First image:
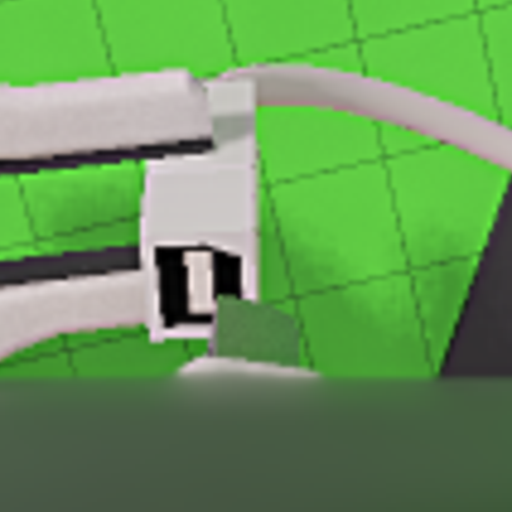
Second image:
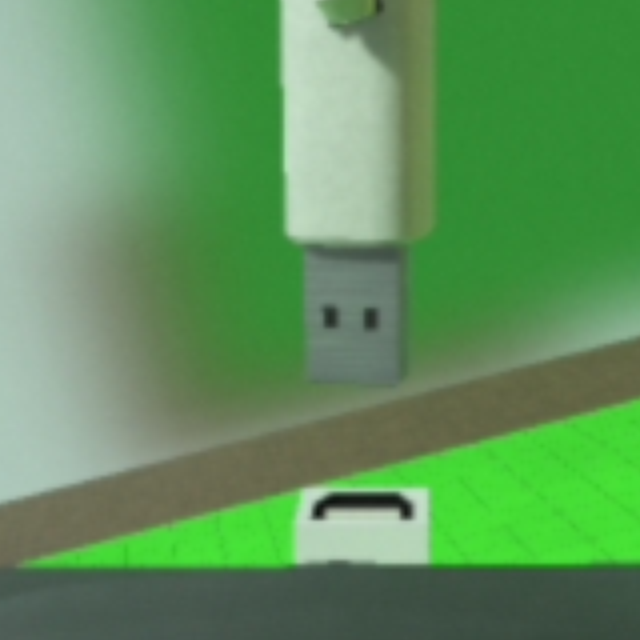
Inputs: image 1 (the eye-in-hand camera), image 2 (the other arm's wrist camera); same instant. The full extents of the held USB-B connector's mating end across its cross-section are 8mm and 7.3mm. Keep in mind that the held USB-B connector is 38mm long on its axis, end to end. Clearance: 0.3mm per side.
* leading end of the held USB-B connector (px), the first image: (251, 339)
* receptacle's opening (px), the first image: (200, 286)
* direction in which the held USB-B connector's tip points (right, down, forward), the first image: [0.00, -0.51, 0.86]
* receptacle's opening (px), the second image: (363, 505)
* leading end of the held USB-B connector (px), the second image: (362, 376)
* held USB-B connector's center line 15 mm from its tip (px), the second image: (361, 200)
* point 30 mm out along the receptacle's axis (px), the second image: (359, 144)
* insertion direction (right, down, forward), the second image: [0.00, 0.95, 0.30]
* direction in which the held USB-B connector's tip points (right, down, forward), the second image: [0.00, 0.95, 0.30]
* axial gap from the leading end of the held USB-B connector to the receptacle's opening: 10.2 mm
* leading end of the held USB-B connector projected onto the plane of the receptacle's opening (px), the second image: (364, 490)
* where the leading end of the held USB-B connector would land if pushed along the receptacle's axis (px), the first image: (251, 282)

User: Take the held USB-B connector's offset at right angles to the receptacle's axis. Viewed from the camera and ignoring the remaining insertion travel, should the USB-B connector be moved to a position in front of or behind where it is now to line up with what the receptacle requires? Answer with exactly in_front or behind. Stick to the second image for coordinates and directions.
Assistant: in_front

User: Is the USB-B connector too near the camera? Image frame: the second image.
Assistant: No

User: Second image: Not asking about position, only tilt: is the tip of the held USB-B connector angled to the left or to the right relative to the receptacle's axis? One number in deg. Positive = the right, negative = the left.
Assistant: 0

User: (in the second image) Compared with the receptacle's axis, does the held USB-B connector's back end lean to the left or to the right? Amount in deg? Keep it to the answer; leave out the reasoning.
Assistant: 0 degrees

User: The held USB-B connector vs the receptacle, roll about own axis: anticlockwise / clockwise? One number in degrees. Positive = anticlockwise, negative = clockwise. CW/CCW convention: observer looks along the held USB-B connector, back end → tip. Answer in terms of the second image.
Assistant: -14

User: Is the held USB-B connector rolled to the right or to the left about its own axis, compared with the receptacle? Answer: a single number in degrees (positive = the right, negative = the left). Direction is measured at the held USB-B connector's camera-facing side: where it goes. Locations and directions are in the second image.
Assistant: -14

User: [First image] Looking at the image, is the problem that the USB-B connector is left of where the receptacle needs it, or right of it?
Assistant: It's right of it.

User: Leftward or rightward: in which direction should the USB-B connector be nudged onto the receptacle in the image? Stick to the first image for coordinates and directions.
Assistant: Leftward
